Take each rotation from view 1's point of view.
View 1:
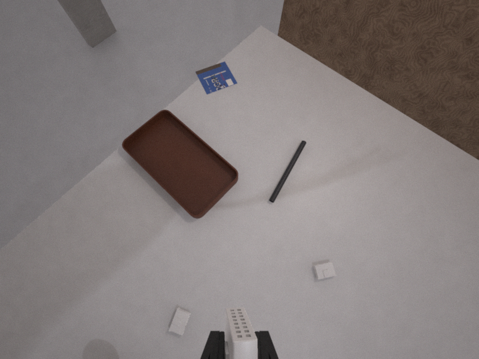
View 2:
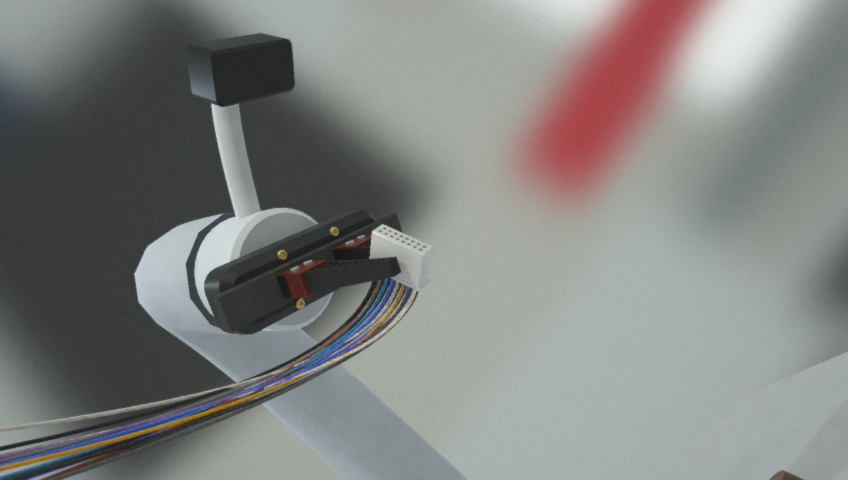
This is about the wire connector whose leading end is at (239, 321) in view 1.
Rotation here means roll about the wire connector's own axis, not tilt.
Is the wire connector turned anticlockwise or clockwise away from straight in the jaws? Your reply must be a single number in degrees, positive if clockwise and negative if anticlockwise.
-9

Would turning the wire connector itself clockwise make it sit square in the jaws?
Yes
